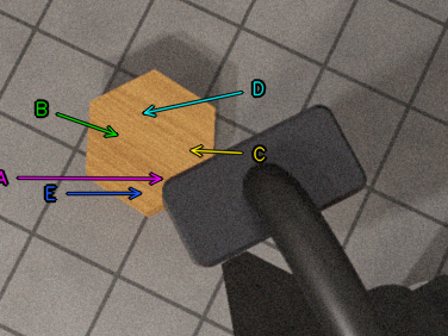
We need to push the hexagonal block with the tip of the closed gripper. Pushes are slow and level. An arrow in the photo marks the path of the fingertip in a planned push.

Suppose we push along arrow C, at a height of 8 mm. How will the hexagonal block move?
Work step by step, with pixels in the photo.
The push goes from (241, 153) to (191, 150).
In the photo, it goes mostly left.
The center of mass is at (151, 146).
The push's line passes through the center of mass.
Pushing left, through the center of mass, slides it with almost no turn.
Answer: It slides along with almost no turn.
